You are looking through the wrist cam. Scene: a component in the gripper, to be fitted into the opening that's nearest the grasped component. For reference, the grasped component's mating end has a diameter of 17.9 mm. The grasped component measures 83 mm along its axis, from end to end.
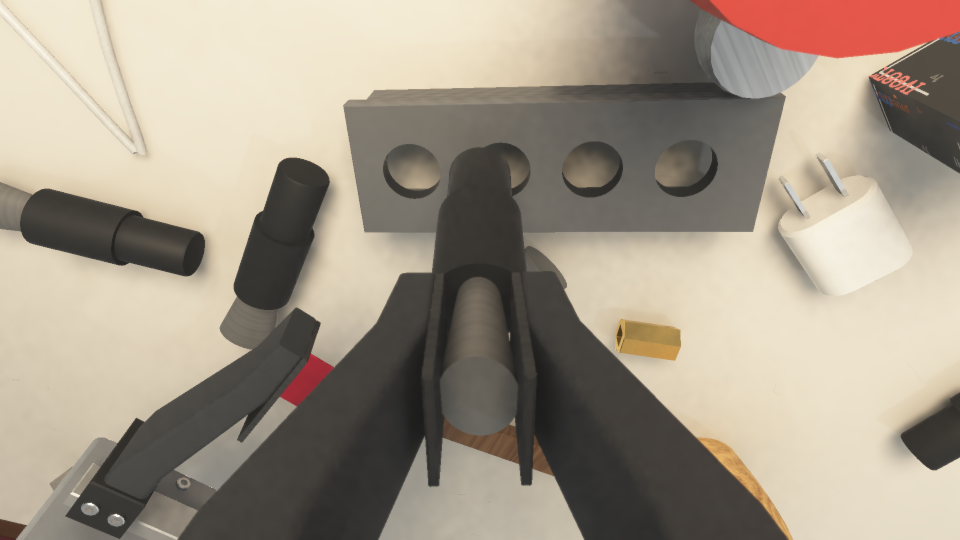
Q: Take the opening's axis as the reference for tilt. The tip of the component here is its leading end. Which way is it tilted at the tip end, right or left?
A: left
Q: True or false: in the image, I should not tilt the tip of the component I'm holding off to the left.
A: True
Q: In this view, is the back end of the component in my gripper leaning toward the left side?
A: No
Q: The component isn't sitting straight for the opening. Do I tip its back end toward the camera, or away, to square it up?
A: Toward
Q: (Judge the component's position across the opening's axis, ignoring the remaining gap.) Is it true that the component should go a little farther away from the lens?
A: Yes
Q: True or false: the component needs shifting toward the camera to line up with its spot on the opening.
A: False
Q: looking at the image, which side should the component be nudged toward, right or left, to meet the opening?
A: right
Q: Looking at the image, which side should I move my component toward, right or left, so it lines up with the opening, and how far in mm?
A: Right, 6 mm
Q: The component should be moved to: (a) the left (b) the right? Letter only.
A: b
